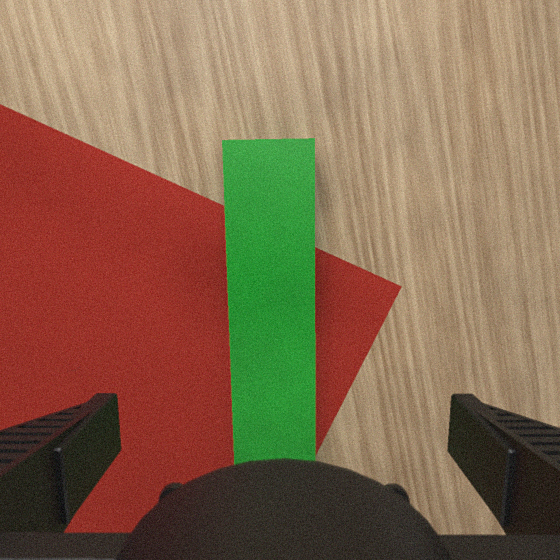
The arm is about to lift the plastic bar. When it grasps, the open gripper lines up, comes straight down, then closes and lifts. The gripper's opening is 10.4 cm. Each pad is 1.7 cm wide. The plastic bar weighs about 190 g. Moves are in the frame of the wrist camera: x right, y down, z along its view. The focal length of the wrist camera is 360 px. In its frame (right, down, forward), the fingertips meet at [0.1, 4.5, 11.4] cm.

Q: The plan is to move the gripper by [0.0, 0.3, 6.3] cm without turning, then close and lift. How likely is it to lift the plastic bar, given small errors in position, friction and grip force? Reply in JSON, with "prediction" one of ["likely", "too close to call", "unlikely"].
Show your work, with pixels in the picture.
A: Open fingertips: [176, 377] and [388, 377]
Their height above the table: 3.6 cm
Way in: clear.
Between the pads: nothing. They close 1.3 cm short of it.
Answer: {"prediction": "unlikely"}

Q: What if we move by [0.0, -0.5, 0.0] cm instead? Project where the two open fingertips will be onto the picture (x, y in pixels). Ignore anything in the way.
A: [120, 407] and [448, 408]

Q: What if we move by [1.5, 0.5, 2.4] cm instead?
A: [187, 410] and [458, 410]

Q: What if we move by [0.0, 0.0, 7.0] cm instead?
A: [180, 368] and [384, 368]

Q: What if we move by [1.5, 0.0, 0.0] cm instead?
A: [165, 423] and [494, 424]

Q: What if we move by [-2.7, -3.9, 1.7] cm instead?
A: [66, 296] and [351, 296]

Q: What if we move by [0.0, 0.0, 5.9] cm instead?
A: [174, 373] and [390, 373]
